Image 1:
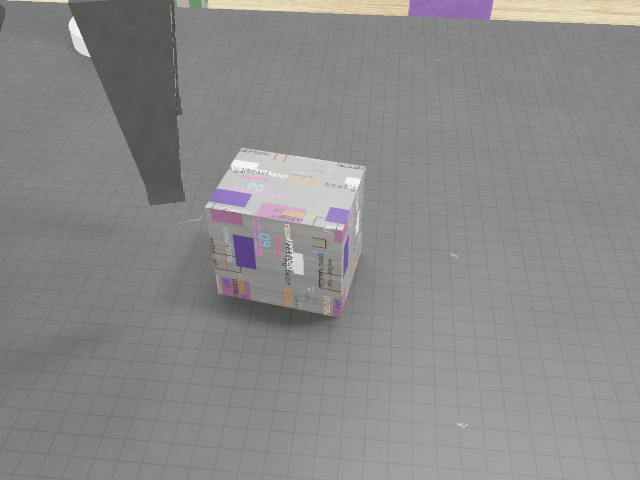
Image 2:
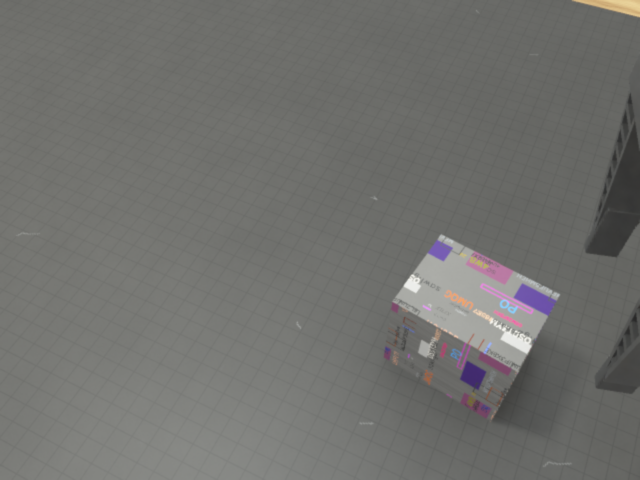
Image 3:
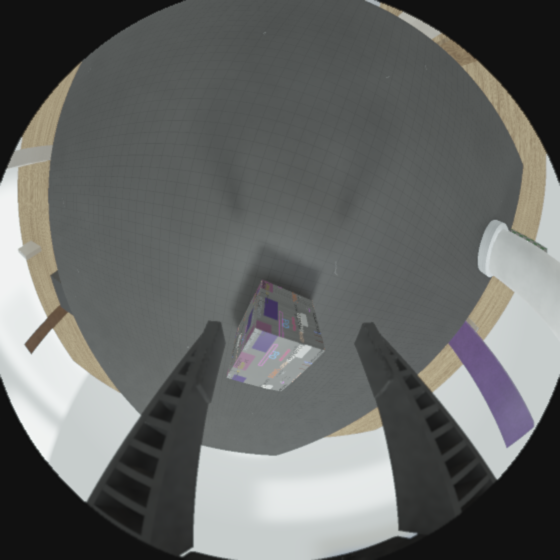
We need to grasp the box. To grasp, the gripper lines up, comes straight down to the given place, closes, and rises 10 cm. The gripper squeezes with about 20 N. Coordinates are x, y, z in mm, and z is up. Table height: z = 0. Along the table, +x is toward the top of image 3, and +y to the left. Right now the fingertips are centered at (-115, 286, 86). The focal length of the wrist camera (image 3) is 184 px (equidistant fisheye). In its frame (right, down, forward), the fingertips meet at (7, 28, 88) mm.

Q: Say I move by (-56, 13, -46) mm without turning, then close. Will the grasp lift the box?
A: Yes
